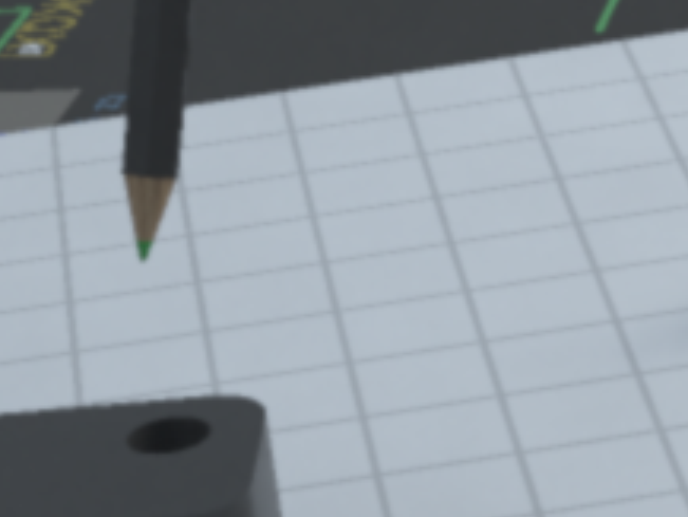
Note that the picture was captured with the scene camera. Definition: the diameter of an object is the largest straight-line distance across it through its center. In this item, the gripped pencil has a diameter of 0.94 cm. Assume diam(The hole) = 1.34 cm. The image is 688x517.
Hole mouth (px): x=168, y=435
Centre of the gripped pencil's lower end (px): x=142, y=261
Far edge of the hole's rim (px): x=165, y=418
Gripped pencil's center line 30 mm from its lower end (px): x=159, y=61
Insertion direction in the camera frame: [0.11, 0.89, 0.44]
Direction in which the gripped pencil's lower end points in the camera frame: [-0.10, 0.98, 0.14]
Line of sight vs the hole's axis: 66°
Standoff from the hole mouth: 31 mm
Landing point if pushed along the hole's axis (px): x=173, y=444
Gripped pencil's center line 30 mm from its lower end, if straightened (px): x=111, y=74
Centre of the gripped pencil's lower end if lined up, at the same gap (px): x=138, y=253

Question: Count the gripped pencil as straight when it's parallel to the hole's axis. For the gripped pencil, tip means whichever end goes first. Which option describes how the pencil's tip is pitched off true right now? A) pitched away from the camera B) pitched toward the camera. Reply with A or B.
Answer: B

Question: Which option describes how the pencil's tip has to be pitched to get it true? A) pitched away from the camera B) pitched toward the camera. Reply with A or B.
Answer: A

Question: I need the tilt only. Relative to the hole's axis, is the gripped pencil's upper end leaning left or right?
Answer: Right

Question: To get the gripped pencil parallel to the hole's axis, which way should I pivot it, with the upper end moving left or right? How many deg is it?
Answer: Left, 14°

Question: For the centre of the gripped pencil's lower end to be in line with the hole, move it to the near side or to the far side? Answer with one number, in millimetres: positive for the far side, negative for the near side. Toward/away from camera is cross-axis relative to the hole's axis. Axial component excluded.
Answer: 4

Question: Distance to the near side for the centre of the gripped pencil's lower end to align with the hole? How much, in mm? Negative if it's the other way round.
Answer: -4
